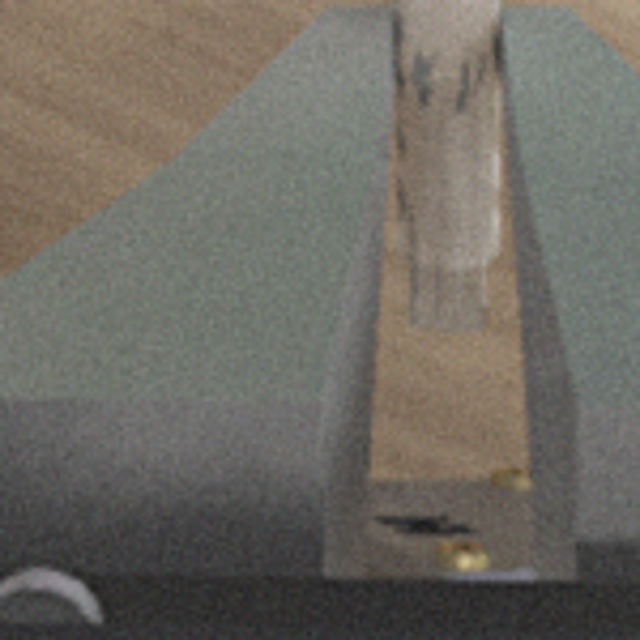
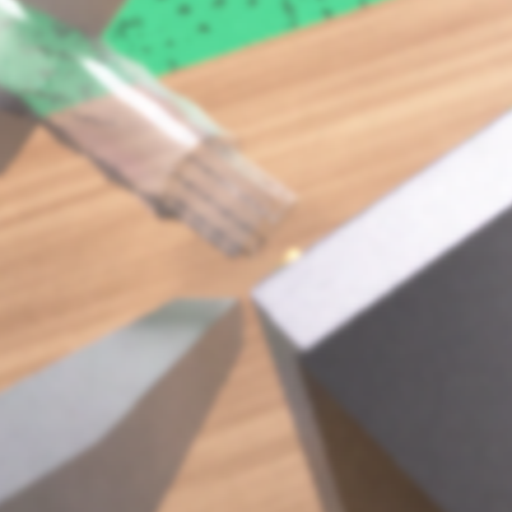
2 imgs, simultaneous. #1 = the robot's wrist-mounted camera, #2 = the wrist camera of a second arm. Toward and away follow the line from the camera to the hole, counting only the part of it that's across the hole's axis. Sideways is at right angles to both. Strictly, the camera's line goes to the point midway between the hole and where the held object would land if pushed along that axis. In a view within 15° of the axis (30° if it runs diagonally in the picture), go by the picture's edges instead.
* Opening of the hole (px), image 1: (424, 525)
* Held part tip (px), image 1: (448, 316)
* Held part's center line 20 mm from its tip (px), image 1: (447, 145)
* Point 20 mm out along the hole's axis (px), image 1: (435, 334)
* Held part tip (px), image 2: (268, 229)
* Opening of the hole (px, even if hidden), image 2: (368, 356)
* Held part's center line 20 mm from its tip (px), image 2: (124, 122)
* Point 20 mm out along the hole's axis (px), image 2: (250, 239)
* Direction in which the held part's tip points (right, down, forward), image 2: [0.80, 0.57, -0.19]
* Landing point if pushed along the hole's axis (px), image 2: (394, 353)
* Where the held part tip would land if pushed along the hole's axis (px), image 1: (436, 519)
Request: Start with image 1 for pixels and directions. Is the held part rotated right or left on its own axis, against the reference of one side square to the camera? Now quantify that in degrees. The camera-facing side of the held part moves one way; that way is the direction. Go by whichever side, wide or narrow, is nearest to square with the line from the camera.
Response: Unclear from this view: somewhere between 12° left and 16° right. A closer look or another angle would help.
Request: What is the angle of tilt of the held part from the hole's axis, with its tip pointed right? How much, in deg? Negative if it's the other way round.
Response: 3
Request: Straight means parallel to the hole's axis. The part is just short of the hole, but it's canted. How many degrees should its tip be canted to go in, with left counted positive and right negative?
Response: +3°
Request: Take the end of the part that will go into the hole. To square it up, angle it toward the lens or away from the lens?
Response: Toward the lens
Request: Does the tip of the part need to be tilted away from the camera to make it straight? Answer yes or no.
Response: no
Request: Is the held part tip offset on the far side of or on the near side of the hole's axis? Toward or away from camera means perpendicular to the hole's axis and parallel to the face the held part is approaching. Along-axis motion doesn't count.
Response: Far side
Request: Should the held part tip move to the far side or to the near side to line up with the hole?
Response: Near side
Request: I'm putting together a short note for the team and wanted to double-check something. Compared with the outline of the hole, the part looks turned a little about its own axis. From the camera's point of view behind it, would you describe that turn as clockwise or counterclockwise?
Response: Clockwise
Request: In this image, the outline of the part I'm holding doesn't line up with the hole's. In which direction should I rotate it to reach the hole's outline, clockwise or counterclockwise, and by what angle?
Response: Counterclockwise, 32°.
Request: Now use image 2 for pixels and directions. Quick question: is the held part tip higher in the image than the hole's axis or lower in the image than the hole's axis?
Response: Higher
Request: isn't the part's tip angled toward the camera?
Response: no
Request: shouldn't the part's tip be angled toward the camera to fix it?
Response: yes
